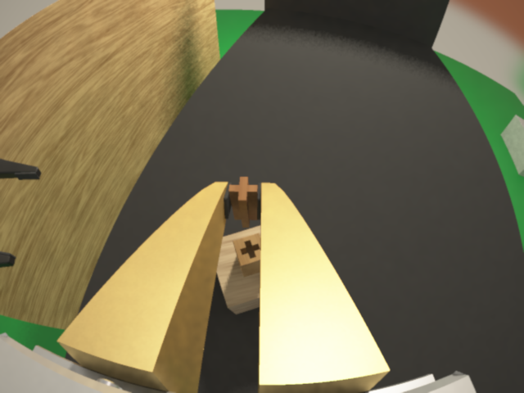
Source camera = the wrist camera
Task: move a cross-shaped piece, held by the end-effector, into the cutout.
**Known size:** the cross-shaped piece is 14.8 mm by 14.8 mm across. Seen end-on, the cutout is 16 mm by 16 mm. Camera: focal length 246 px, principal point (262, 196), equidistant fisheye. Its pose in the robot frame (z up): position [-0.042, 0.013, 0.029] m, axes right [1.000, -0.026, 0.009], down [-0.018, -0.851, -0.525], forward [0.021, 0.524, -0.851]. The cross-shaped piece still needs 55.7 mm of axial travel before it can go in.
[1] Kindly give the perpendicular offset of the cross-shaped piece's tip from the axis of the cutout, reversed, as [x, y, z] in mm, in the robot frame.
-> [0.4, -1.8, 0.0]
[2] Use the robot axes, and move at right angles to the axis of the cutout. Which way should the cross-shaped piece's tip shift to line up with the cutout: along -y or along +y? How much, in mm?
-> -y, 1.8 mm
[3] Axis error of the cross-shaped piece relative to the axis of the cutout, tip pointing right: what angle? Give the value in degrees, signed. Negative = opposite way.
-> 0
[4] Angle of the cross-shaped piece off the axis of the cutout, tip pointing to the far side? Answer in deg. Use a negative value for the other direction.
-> -2
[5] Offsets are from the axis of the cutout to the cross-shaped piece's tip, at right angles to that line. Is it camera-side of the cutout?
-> No.
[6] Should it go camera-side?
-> Yes.
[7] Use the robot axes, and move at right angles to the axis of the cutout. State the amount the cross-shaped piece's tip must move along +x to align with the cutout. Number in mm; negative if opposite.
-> 0.4
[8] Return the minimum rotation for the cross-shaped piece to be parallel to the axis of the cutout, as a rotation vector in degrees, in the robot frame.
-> [2, 1, 0]
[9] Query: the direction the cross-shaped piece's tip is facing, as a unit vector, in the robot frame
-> [0.01, -0.03, -1.00]
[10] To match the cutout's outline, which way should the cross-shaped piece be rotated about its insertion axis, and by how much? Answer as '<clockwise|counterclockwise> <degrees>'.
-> counterclockwise 20
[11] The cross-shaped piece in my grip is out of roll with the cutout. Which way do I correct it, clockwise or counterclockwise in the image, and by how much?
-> Counterclockwise, by 20°.
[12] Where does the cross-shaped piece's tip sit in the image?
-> (246, 217)
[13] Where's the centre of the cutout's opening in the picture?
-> (250, 249)
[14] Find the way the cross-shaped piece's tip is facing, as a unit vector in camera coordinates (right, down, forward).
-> [0.00, 0.55, 0.83]
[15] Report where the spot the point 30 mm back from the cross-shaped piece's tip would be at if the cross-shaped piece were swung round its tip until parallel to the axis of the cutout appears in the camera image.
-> (243, 191)
